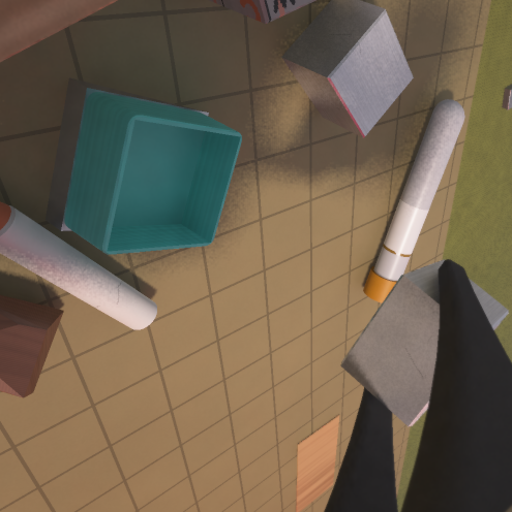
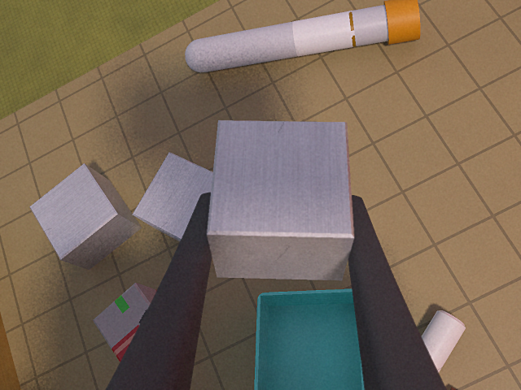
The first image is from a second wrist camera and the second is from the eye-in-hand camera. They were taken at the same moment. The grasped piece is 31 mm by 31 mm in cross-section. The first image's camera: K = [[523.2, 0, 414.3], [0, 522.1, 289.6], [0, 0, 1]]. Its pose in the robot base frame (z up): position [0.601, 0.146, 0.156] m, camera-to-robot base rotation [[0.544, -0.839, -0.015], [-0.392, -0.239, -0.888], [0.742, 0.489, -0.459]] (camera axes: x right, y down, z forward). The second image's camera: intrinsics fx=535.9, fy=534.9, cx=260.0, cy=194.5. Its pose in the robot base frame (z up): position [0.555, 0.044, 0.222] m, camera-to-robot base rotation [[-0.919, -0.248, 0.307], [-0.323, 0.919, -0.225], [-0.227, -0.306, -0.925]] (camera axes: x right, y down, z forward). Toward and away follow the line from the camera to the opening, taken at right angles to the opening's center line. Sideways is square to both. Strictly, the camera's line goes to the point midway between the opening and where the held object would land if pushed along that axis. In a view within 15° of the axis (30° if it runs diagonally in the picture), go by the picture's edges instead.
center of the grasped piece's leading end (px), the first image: (394,308)
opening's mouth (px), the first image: (178,190)
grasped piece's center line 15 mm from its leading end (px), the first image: (435,343)
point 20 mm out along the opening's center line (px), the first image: (227,219)
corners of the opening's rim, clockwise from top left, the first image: (135,119), (240,136), (210,242), (106,251)
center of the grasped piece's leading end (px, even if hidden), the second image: (280,225)
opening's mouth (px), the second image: (308,342)
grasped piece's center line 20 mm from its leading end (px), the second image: (281,184)
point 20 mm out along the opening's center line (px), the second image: (299,328)
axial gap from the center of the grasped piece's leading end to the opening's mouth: 71.1 mm
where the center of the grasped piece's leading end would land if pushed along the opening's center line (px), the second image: (316,303)
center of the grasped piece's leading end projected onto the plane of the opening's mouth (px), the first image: (212,201)

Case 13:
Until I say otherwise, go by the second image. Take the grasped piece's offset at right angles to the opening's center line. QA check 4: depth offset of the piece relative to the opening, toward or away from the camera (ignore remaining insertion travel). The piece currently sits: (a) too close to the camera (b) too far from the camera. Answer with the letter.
b

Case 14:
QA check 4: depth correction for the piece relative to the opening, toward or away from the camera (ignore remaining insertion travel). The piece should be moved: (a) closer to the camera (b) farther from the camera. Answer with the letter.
a

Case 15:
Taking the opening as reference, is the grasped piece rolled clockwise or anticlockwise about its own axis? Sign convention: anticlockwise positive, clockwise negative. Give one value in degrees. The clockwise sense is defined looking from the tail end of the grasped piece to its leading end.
0

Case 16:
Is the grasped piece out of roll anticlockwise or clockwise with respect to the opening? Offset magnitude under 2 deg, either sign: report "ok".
ok

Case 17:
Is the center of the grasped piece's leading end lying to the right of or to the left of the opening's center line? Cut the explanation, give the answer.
right
